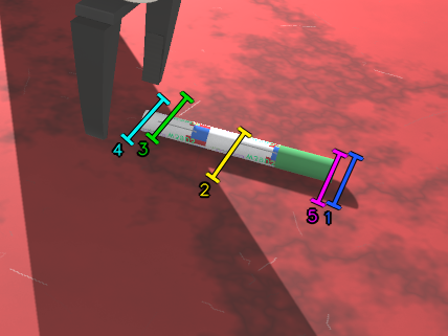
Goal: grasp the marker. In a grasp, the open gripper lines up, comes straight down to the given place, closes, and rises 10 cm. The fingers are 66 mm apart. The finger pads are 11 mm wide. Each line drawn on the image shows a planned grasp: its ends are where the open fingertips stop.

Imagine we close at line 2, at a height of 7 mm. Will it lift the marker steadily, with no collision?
Yes
